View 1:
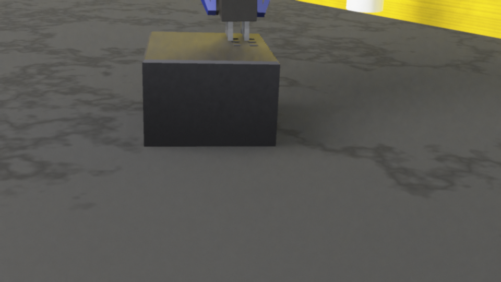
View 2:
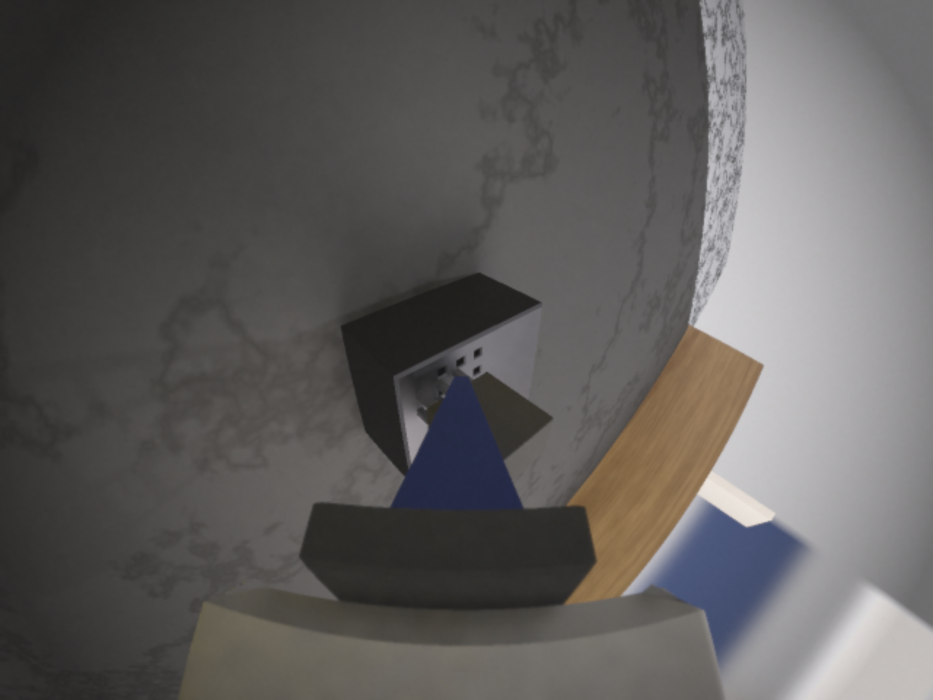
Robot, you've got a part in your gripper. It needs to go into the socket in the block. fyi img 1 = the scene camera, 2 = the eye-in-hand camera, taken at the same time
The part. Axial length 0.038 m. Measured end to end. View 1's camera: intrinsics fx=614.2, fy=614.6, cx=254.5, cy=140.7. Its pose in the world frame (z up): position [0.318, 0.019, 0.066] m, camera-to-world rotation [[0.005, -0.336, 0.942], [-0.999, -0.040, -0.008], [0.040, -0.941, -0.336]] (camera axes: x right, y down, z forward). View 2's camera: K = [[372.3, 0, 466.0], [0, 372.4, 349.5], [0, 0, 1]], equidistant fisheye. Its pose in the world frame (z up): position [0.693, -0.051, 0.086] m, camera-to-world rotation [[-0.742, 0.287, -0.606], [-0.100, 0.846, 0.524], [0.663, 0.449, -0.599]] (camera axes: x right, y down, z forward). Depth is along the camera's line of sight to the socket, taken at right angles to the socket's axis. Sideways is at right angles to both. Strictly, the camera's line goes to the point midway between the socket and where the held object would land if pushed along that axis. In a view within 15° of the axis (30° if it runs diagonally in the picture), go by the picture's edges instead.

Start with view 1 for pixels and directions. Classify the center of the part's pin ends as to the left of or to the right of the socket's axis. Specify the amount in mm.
Left, 3.5 mm

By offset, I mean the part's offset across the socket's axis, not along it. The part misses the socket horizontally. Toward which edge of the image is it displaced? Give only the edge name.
left

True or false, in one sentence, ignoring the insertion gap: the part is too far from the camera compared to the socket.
True, it is too far from the camera.

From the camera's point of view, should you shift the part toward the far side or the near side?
The near side
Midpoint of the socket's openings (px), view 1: [243, 42]
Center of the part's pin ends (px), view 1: [237, 36]
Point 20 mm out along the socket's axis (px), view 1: [245, 0]
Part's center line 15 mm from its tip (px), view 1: [237, 6]
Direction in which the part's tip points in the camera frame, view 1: [-0.01, 0.93, 0.36]
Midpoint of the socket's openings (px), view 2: [460, 371]
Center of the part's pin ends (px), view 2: [437, 391]
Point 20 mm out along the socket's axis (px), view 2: [502, 401]
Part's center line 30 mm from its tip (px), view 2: [502, 444]
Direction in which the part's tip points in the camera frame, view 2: [-0.68, -0.46, 0.56]
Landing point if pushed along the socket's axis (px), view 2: [436, 390]
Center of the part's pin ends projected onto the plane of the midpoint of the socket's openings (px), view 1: [237, 37]

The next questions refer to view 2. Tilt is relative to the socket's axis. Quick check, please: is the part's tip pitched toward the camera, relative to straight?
Yes

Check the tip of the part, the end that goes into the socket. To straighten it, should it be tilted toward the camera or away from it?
Away from it
